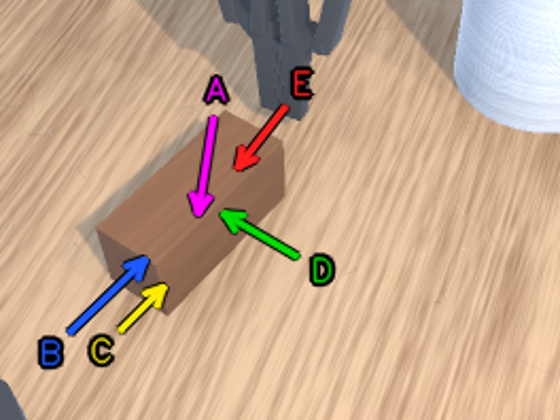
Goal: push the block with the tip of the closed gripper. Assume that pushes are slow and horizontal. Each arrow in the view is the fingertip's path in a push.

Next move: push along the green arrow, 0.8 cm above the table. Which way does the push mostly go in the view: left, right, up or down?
left

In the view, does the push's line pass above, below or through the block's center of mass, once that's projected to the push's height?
Above it

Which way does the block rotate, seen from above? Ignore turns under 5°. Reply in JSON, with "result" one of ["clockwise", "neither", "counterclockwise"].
{"result": "counterclockwise"}
